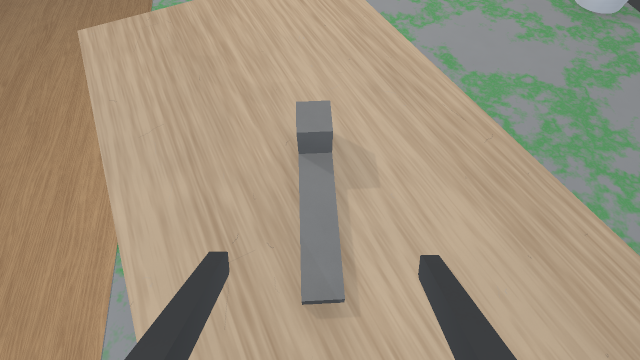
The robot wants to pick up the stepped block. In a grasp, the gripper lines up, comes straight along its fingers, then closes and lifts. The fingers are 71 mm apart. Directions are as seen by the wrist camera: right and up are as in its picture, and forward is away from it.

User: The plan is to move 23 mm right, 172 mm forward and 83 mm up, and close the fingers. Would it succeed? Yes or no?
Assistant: No

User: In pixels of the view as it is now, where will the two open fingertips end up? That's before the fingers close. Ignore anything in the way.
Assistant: [307, 122] and [386, 123]

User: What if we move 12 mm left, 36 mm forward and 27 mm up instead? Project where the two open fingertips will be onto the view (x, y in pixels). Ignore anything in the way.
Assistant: [223, 188] and [370, 190]

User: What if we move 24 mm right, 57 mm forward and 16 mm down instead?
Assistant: [301, 265] and [431, 267]
